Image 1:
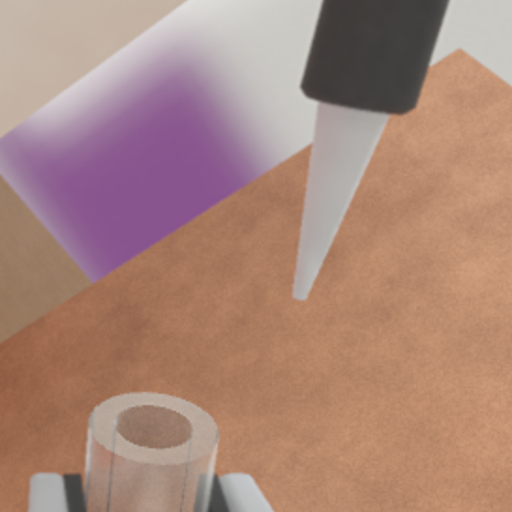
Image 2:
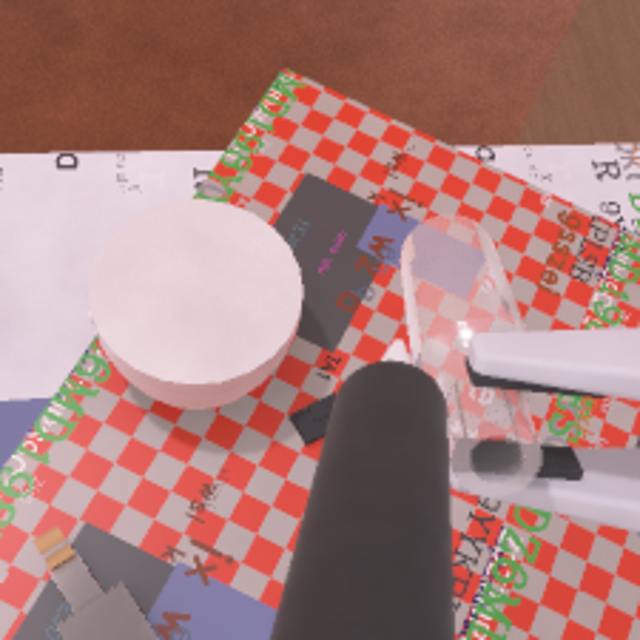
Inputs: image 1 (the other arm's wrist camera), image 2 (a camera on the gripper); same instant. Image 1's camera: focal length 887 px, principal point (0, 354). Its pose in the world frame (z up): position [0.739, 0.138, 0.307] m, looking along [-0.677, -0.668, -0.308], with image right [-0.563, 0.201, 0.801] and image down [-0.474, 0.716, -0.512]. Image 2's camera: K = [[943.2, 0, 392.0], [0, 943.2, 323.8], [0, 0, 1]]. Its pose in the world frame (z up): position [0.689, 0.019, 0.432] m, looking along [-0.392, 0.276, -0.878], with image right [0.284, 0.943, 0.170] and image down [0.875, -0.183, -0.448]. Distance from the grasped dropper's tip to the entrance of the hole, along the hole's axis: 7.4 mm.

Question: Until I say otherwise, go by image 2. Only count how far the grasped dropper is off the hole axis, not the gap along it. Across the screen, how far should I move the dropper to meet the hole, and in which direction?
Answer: 12.2 mm to the right
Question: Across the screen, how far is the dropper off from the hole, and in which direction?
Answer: 12.2 mm to the left
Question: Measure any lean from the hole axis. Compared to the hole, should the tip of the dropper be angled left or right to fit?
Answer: Left.
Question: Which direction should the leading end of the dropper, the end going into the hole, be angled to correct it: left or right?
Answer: left
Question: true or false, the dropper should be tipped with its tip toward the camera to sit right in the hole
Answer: true
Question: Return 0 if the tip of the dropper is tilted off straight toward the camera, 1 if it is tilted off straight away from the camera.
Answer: 1
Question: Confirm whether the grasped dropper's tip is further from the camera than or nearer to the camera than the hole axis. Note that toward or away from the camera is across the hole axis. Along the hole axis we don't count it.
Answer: nearer
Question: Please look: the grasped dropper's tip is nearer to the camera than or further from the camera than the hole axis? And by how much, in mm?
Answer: 28.5 mm nearer
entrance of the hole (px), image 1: (153, 426)
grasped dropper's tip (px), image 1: (298, 297)
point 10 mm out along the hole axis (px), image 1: (161, 354)
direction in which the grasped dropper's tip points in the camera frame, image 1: [-0.14, 0.91, 0.40]
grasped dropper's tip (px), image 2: (398, 344)
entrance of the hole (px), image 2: (496, 459)
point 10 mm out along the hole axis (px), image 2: (505, 494)
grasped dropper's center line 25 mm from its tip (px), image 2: (391, 408)
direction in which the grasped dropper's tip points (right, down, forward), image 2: [0.04, -0.30, 0.95]
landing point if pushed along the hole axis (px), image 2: (396, 323)
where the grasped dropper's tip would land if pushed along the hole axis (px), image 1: (289, 344)
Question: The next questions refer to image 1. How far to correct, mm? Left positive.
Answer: 15.5 mm
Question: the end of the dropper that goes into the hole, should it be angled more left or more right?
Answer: right
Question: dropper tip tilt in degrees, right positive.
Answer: -5
